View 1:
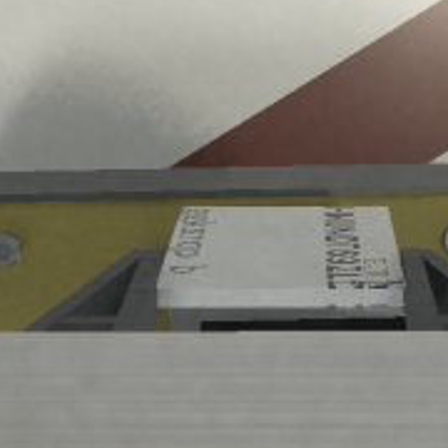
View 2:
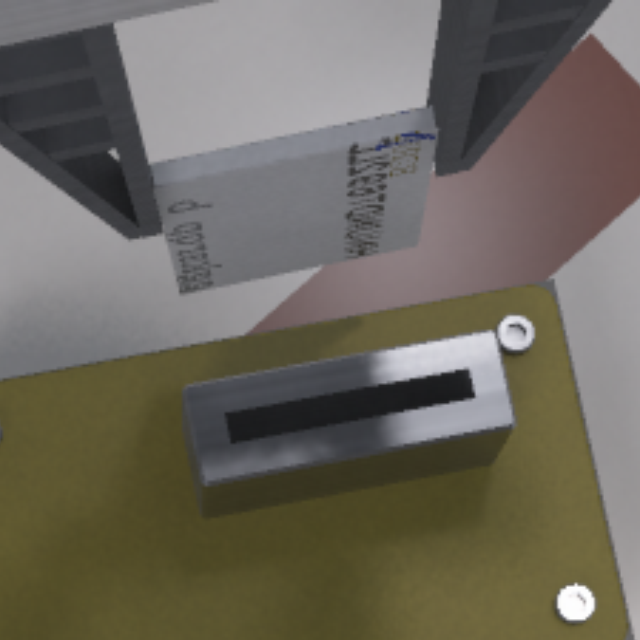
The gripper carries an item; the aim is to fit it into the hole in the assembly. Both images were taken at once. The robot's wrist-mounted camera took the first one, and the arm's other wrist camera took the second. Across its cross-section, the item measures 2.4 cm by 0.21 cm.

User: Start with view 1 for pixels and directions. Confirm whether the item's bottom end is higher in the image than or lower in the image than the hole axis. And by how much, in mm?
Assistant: 15 mm higher
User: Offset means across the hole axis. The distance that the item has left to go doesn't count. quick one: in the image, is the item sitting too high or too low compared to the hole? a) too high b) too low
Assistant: a
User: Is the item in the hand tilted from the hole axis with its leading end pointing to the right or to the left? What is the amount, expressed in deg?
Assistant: 5° right
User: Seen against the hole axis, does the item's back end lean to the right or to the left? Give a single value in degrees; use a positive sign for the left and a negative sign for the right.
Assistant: +5
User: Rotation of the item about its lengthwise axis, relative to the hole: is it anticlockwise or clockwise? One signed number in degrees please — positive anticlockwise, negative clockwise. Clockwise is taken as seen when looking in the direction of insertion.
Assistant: 0
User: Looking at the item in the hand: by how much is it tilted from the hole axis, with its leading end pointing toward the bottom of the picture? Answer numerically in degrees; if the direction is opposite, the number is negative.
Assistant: -4
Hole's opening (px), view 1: x=305, y=331
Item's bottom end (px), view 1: x=284, y=215
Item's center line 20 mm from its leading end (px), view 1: x=282, y=262
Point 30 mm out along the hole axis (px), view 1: x=331, y=407
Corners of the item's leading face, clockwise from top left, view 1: x=182, y=206, x=387, y=205, x=387, y=223, x=182, y=224
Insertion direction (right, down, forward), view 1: [-0.06, -0.12, 0.99]
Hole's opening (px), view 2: x=350, y=405
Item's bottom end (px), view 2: x=297, y=260
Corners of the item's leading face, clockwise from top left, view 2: x=176, y=275, x=413, y=226, x=417, y=246, x=180, y=295
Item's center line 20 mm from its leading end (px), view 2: x=294, y=194
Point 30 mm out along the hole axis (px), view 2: x=381, y=297
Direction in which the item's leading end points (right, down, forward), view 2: [0.00, 0.00, 1.00]
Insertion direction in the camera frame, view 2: [-0.07, 0.09, 0.99]
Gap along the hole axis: 2 mm
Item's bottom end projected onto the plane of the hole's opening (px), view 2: x=295, y=269
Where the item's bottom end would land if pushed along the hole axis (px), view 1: x=283, y=211
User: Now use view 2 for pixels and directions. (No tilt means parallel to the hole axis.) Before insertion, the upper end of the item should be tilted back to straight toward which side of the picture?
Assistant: Right
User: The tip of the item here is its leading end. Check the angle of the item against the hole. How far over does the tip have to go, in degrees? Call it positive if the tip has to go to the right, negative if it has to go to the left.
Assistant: -3°
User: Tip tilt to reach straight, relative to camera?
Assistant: 6° toward the camera.
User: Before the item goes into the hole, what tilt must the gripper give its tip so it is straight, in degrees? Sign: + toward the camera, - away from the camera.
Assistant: +6°
